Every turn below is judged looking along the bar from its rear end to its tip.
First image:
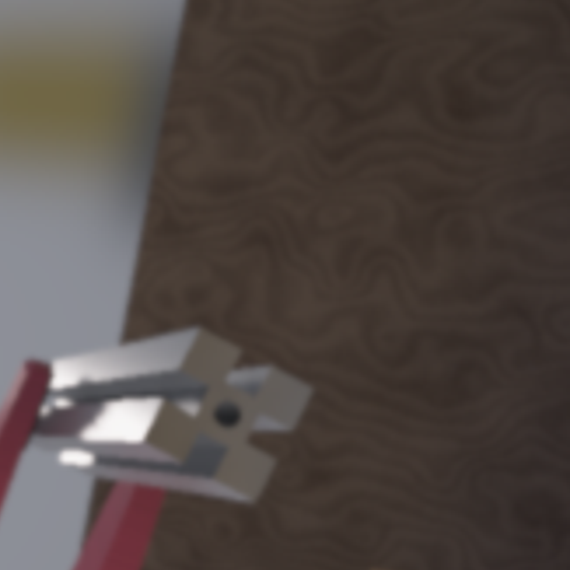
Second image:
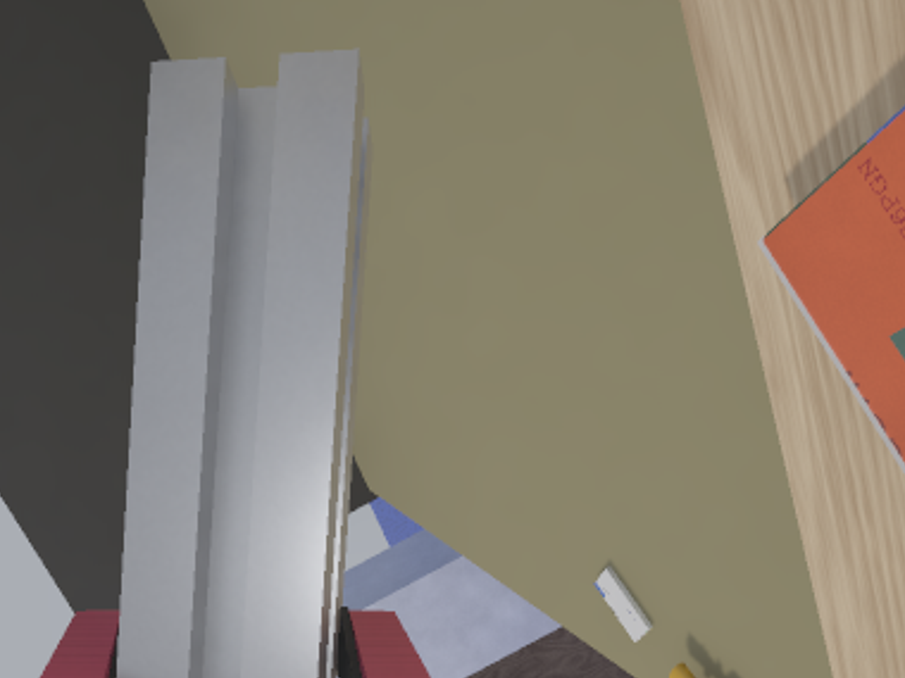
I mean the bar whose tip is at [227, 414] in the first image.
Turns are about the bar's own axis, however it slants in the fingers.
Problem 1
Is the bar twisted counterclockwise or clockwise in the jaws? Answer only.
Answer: Counterclockwise
